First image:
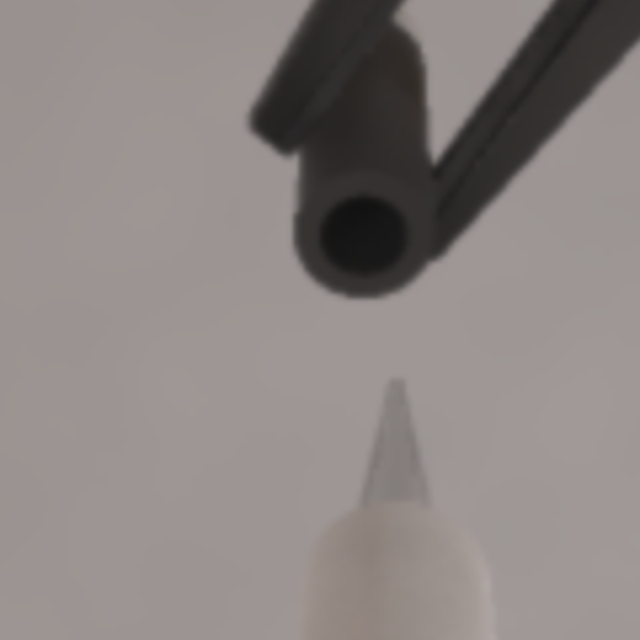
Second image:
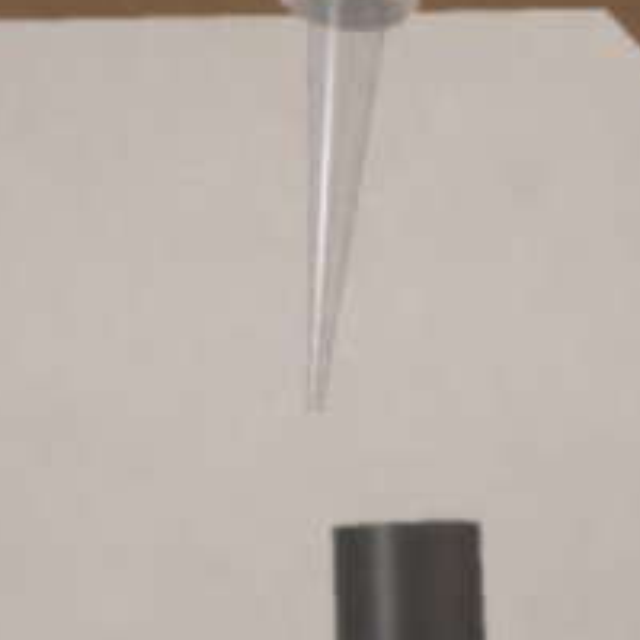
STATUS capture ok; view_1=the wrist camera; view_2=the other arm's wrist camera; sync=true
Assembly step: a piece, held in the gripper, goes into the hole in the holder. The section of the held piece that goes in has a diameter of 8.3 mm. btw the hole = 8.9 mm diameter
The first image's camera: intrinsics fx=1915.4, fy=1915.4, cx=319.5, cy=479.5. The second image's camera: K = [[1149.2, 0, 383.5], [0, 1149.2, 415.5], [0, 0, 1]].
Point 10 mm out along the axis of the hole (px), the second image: (402, 420)
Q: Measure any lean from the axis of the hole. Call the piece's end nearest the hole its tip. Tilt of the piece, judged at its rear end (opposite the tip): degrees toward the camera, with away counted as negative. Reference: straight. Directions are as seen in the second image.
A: 7°
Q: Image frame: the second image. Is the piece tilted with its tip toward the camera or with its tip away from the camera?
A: It's tilted 7° with its tip away from the camera.
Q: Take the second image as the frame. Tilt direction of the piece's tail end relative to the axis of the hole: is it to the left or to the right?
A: Right
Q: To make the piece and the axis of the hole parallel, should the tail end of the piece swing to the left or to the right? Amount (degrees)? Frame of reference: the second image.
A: 7 degrees left
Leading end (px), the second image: (314, 412)
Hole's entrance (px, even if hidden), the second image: (406, 525)
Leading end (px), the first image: (396, 385)
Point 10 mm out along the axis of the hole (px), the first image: (363, 284)
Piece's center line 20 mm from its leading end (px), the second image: (330, 216)
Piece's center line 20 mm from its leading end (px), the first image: (396, 469)
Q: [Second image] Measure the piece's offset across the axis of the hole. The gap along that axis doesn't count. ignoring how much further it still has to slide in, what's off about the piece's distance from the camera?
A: it's too far
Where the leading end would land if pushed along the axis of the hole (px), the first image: (395, 324)
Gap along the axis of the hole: 12 mm
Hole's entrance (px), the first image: (364, 236)
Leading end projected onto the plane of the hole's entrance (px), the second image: (317, 531)
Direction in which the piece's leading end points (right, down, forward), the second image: [-0.08, 1.00, -0.02]
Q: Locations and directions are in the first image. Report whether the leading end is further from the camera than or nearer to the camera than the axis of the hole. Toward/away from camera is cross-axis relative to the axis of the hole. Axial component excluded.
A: Further
